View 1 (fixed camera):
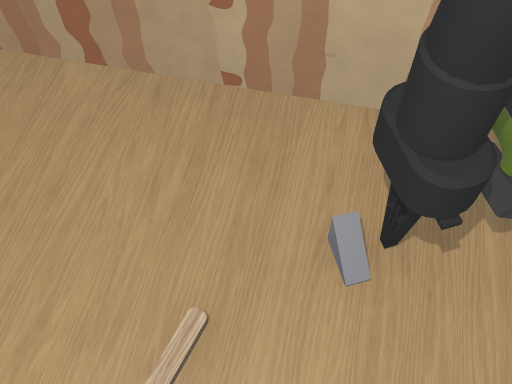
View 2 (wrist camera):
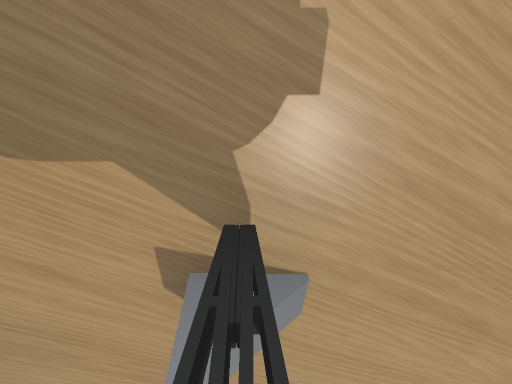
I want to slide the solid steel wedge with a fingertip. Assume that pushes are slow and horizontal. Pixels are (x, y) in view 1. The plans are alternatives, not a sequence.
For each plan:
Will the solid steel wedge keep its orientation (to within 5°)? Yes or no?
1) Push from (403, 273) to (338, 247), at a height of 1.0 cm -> No
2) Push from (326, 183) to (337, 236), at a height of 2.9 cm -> No
